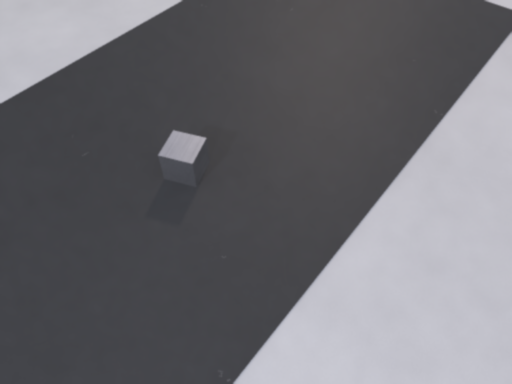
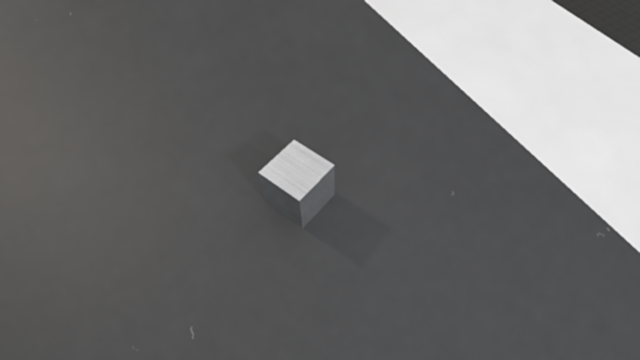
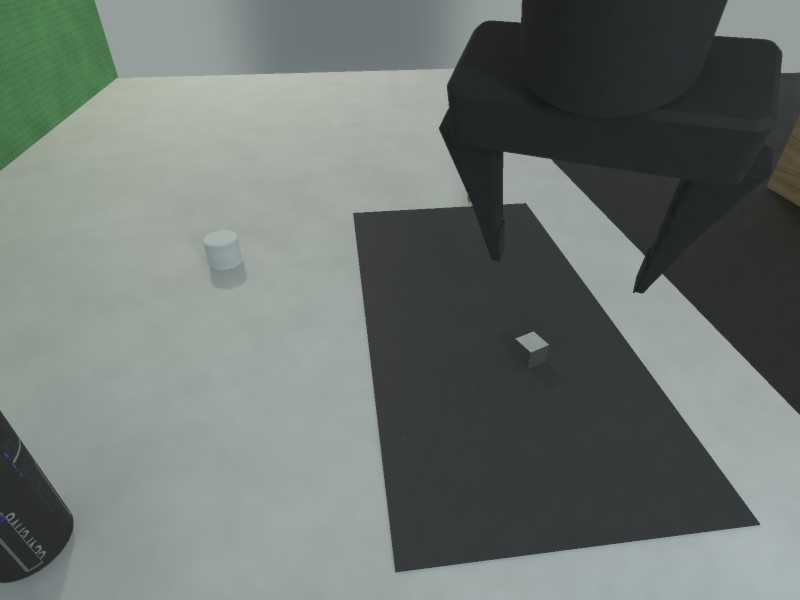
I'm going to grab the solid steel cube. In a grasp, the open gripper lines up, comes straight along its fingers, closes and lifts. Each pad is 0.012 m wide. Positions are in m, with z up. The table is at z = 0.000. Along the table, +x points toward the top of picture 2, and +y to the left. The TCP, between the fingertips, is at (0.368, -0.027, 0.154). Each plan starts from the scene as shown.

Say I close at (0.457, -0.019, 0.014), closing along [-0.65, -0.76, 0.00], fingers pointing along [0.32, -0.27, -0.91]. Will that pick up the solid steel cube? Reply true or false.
true

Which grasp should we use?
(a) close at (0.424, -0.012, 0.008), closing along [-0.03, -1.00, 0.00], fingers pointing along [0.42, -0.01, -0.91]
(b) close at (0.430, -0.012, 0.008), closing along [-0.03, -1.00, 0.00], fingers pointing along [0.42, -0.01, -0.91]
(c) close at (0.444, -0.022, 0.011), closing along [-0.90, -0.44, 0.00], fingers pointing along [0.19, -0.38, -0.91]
(c)

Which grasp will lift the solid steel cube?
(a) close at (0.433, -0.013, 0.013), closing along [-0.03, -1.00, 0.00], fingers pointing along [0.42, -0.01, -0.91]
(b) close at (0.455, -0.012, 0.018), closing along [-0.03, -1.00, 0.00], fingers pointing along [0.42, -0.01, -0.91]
(b)

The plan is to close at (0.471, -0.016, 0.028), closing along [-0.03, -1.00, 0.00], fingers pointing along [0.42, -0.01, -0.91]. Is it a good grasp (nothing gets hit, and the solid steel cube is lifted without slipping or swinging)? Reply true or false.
false

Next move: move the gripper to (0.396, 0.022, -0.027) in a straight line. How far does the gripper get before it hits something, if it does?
About 0.158 m
